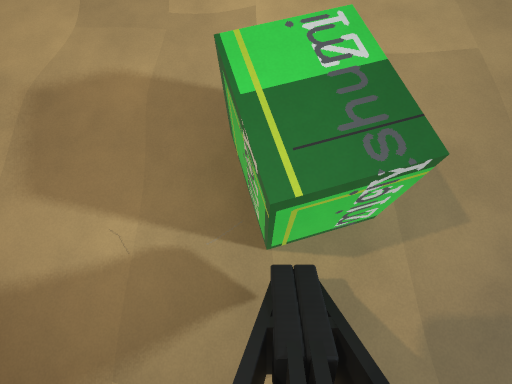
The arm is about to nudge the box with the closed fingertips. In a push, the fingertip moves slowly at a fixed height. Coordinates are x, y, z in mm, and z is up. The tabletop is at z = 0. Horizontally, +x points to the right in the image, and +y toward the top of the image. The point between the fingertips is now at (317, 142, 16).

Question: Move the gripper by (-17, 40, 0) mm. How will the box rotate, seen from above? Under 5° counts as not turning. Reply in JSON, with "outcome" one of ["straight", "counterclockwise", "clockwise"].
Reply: {"outcome": "clockwise"}
